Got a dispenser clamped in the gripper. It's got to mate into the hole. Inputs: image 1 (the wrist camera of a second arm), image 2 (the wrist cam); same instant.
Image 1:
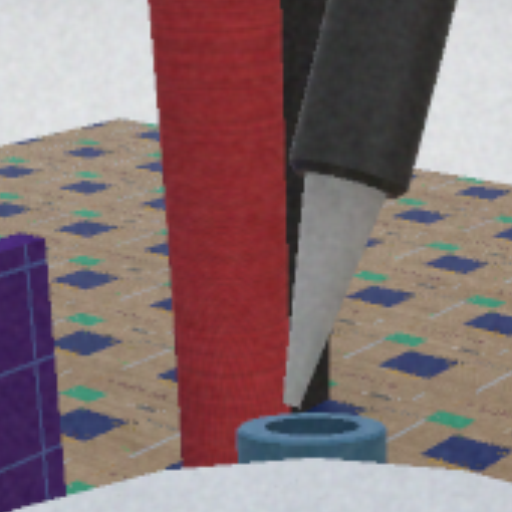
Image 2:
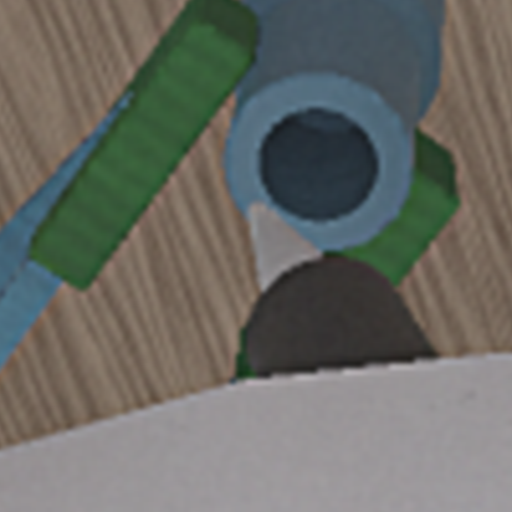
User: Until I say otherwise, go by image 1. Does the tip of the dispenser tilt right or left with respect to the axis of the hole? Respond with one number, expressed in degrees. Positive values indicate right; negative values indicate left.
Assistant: -15

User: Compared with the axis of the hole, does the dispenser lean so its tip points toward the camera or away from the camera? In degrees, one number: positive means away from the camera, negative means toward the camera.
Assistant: -9

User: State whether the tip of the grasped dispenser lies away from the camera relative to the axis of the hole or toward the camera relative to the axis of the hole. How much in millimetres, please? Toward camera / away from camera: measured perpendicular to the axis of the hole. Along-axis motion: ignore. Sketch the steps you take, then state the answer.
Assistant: Image 1: tip at (290, 405), hole at (312, 426)
Image 2: tip at (258, 211), hole at (318, 165)
Let g be the gap along the axis, d the offset away from image 1's camera, and s the offset to the right in image 1
s ≈ -2.4 mm
In image 1 it looks 2.3 mm out along the axis: 0.98 g + 0.19 d = 2.3
In image 2 it looks 5.1 mm out along the axis: 0.35 g - 0.84 d + 0.42 s = 5.1
Solving: g = 3.5 mm, d = -5.8 mm
Answer: Toward, 5.8 mm
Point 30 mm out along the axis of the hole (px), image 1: (310, 163)
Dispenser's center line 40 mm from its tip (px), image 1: (379, 53)
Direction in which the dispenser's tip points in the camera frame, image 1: [-0.25, 0.97, 0.09]
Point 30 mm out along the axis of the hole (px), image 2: (298, 292)
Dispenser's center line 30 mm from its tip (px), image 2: (336, 351)
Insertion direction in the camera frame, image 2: [0.00, -0.45, 0.89]
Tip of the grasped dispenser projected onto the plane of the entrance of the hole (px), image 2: (260, 198)
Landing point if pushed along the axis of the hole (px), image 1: (291, 435)

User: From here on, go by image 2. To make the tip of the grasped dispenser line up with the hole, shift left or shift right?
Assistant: Right
